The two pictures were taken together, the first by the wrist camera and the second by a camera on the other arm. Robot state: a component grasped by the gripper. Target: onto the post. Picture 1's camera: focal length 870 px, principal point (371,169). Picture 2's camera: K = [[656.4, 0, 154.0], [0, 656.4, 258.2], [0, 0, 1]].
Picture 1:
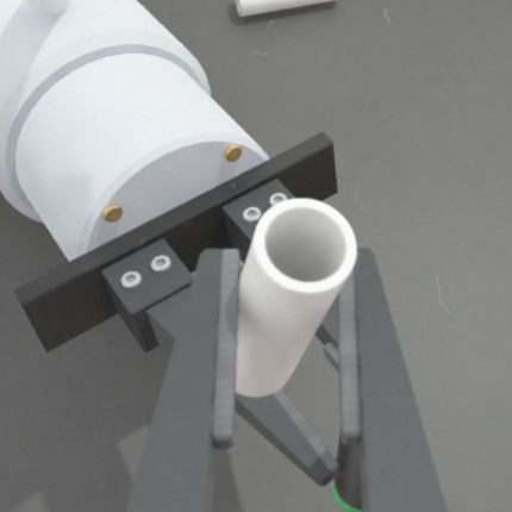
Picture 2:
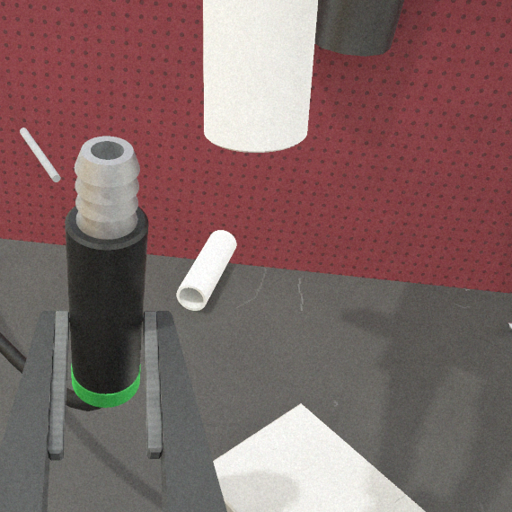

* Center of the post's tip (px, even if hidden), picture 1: (385,386)
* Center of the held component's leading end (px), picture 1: (255,359)
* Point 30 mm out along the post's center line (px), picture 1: (402,307)
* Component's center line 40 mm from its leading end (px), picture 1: (300,257)
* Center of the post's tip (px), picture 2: (107,150)
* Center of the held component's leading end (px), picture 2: (255,133)
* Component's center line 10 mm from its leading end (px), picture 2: (258,53)
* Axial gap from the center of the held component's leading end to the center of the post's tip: 11.5 mm
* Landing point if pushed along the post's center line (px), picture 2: (242,204)
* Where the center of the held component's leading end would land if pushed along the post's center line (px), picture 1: (257,386)
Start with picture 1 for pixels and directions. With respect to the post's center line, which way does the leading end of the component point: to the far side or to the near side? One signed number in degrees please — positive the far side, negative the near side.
4.8
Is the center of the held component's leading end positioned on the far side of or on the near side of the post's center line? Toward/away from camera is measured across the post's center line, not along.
Near side
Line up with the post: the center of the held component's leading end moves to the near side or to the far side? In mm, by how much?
Far side, 1.7 mm
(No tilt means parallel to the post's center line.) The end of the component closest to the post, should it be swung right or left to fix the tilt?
It should be swung right.
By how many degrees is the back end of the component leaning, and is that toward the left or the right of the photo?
10.6°, toward the right.
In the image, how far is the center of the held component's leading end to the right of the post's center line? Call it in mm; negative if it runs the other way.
-22.7
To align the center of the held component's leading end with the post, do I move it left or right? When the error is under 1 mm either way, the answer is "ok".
Right
